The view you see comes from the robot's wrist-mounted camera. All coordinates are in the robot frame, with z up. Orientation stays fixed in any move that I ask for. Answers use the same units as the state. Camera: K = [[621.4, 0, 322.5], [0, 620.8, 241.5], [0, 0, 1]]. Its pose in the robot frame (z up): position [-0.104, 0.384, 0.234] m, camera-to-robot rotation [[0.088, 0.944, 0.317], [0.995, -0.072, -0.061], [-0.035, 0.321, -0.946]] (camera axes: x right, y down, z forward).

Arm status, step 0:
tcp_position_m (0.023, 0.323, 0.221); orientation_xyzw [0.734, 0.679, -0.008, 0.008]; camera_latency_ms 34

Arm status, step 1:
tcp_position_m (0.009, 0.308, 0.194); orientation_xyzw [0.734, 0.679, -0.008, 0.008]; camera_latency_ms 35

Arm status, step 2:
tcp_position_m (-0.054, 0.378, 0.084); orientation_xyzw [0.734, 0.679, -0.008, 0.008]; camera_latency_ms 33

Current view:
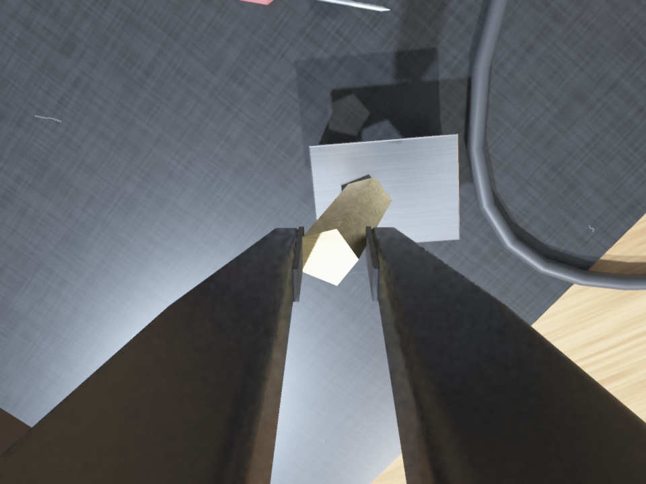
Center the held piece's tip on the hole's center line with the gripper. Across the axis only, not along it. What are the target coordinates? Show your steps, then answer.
Now at (-0.054, 0.378, 0.084)
Move by (0.007, -0.001, 0.000)
x: -0.054 + 0.007 = -0.047
y: 0.378 - 0.001 = 0.377
z: 0.084 + 0.000 = 0.084
Final answer: (-0.047, 0.377, 0.084)

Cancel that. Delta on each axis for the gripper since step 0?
(-0.077, 0.055, -0.137)

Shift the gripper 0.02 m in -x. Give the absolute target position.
(-0.074, 0.378, 0.084)
